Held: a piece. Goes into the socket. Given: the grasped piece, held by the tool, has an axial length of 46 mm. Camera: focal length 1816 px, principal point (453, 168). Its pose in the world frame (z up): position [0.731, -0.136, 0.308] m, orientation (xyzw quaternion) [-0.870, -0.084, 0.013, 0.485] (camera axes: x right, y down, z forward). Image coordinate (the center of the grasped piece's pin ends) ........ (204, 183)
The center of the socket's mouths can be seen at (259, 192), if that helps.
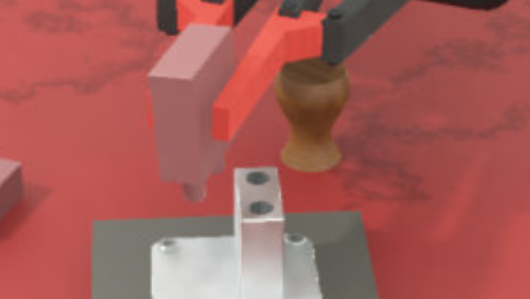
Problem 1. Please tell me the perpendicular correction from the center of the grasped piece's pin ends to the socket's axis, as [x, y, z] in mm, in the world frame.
[14.8, 8.8, 0.0]
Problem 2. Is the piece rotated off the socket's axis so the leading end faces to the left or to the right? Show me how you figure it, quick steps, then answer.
Leading end at (204, 183)
30 mm back along its center line: (195, 97)
If it were straight, that would be at (203, 98)
The difference has a component of 8.0 px to the left
At about 3.39 px/mm, that's 8.0 / 3.39 = 2.4 mm
Its upper end leans asin(2.4 / 30) = 5° that way, so its leading end points to the right
Answer: Right
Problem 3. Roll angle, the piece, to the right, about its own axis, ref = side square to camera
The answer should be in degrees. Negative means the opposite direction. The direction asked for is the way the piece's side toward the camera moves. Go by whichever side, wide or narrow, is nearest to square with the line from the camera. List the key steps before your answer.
Across its leading end, its midline runs from (194, 182) to (214, 184)
Square to the camera, that would run from (194, 184) to (215, 182)
So it's rolled about 23° to the left
Answer: -23
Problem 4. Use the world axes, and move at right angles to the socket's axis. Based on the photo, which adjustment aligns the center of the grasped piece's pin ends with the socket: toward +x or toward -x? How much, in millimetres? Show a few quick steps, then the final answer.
Move to the right ≈ 16.6 mm, along [0.97, 0.26, 0.00]
Move further from the camera ≈ 4.6 mm, along [-0.26, 0.97, 0.00]
x: 16.6 × 0.97 + 4.6 × -0.26 = 14.9 mm
Answer: +x, 14.9 mm
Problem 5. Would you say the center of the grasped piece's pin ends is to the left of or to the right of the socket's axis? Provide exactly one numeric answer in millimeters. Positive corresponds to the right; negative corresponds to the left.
-16.6
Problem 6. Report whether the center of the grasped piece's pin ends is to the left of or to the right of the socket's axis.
Left
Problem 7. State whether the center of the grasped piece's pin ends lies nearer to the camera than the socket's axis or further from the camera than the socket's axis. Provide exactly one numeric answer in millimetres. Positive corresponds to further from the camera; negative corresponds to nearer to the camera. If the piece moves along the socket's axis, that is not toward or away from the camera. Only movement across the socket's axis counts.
-4.6
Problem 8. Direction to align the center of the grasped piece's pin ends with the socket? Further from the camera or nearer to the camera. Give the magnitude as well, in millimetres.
Further, 4.6 mm
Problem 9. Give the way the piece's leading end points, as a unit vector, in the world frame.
[0.08, -0.01, -1.00]
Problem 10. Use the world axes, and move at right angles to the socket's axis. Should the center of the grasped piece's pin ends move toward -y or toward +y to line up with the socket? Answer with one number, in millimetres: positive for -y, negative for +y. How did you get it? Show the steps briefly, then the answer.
Move to the right ≈ 16.6 mm, along [0.97, 0.26, 0.00]
Move further from the camera ≈ 4.6 mm, along [-0.26, 0.97, 0.00]
y: 16.6 × 0.26 + 4.6 × 0.97 = 8.8 mm
Answer: -8.8
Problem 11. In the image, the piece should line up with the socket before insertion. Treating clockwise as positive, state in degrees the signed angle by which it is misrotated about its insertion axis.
+22°
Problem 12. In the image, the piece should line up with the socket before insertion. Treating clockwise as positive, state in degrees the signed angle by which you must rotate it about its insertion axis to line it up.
-22°
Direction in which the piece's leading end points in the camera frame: [0.02, 0.86, 0.51]
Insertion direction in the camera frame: [-0.06, 0.85, 0.53]
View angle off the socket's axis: 57 deg
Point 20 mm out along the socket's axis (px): (259, 138)
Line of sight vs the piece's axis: 59 deg
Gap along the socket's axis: 6.6 mm
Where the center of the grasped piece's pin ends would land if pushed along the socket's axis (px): (204, 201)
